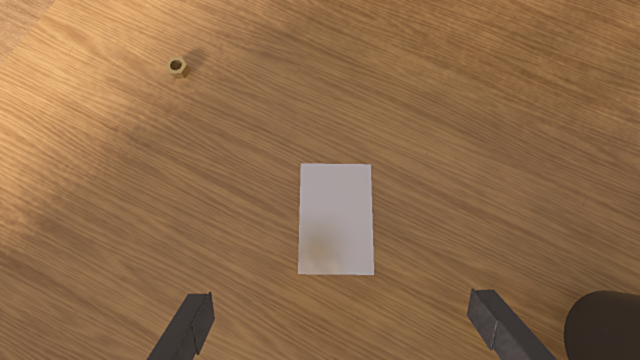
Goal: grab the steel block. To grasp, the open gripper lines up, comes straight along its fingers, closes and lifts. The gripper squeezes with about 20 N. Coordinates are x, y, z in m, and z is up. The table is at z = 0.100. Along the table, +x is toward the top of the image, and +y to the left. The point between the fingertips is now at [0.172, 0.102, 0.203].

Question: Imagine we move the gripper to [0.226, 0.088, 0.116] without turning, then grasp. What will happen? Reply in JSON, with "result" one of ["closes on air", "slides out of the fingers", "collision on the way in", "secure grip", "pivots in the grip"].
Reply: {"result": "secure grip"}

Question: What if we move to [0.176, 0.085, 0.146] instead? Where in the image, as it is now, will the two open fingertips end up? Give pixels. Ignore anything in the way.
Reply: [274, 278] and [446, 275]

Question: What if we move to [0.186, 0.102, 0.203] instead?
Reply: [216, 269] and [464, 266]

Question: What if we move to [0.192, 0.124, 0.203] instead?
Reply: [165, 253] and [411, 250]
